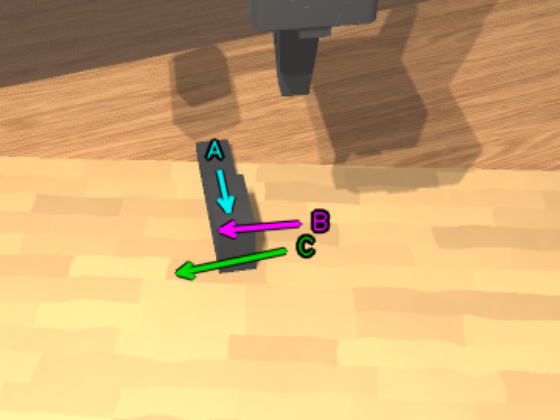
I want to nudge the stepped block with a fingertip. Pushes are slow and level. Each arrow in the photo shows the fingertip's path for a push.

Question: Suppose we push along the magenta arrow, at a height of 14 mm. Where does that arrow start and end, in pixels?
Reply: From [298, 223] to [221, 230]

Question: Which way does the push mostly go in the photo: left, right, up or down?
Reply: left

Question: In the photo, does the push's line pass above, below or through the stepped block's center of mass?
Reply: Below it

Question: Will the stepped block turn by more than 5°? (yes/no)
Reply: yes
